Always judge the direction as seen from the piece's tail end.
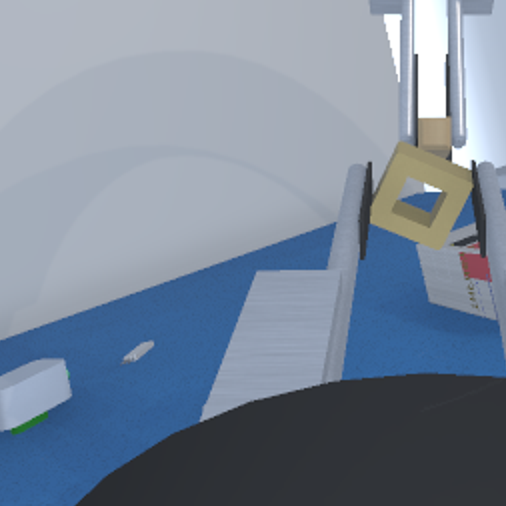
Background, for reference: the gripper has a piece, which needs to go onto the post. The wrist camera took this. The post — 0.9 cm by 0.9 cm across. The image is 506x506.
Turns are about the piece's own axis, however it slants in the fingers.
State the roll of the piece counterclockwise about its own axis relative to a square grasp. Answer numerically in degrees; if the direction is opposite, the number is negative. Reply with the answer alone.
-25
